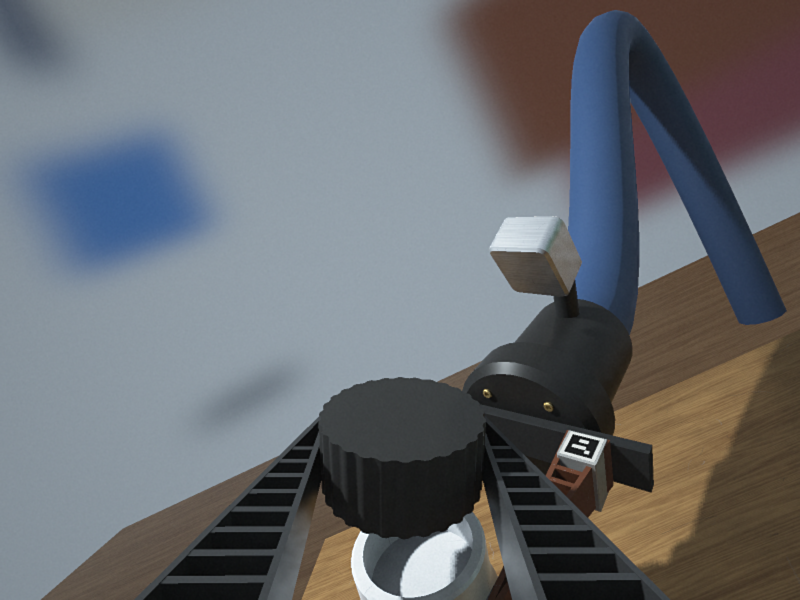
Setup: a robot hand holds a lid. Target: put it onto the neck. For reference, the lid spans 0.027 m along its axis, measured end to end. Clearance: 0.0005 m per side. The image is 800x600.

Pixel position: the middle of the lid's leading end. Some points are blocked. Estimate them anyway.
(402, 478)

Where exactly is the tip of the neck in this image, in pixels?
(417, 543)

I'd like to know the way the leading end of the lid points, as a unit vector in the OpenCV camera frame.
[-0.01, 0.97, 0.26]

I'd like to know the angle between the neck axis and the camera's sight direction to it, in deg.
43°

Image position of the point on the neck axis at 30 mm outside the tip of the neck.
(401, 480)

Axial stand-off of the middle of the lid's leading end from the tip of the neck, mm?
28.7 mm

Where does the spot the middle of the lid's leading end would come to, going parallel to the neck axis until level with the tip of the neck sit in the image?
(416, 537)

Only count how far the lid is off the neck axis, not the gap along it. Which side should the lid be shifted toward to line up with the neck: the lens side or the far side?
the lens side

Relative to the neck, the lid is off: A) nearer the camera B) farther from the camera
B

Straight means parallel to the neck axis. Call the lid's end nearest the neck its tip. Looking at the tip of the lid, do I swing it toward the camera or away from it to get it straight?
Away

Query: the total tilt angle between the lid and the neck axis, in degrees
12°
